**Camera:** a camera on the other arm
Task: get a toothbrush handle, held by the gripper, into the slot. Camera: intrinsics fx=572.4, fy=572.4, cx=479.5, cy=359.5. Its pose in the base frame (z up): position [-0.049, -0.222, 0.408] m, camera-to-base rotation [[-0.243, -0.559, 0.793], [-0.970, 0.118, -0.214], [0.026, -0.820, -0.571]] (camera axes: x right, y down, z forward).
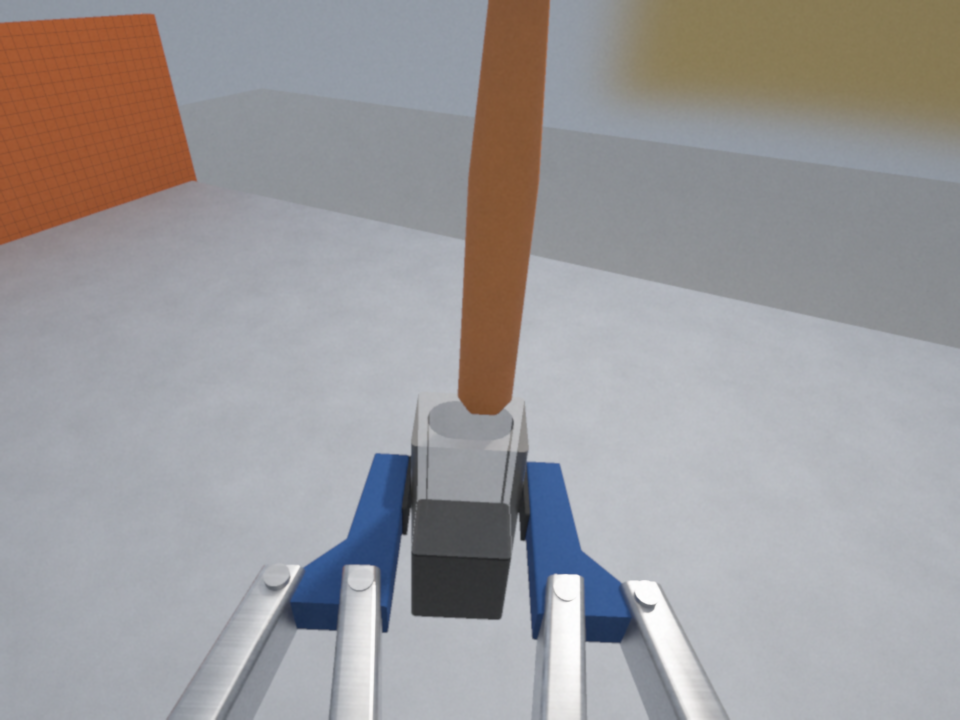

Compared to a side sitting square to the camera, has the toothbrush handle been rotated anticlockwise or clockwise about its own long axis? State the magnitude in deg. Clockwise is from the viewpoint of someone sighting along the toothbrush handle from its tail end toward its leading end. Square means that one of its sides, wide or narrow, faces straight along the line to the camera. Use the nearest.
Anticlockwise, 3°

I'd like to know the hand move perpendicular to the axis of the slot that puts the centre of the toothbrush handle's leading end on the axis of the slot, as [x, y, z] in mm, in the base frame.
[0.6, 2.5, 0.1]

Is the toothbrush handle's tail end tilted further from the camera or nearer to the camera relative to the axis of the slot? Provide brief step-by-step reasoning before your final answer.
If it were straight, the toothbrush handle would be seen about 50° from end-on
It's seen about 48° from end-on
Its tail end leans 50 - 48 = 2° nearer to the camera, so its leading end points further from the camera
Final answer: Nearer

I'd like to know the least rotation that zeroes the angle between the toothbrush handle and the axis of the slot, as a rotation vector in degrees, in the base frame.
[1, 2, 0]

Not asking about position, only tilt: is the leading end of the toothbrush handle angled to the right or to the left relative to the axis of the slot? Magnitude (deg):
0°

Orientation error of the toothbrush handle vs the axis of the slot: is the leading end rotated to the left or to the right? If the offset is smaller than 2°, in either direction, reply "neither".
neither

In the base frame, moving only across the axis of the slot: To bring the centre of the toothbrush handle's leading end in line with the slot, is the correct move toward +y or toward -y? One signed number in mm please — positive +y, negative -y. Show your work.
Move to the right ≈ -2.6 mm, along [-0.29, -0.96, -0.04]
Move further from the camera ≈ -0.1 mm, along [0.96, -0.29, 0.00]
y: -2.6 × -0.96 + -0.1 × -0.29 = 2.5 mm
Final answer: 2.5
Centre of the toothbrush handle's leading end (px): [483, 410]
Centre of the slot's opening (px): [470, 420]
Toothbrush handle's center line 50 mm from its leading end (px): [503, 187]
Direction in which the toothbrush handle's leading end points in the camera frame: [-0.06, 0.80, 0.60]
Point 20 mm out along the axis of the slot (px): [476, 345]

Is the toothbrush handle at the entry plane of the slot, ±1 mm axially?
No
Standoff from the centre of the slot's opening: 3.1 mm
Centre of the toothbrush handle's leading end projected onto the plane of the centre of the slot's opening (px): [482, 420]
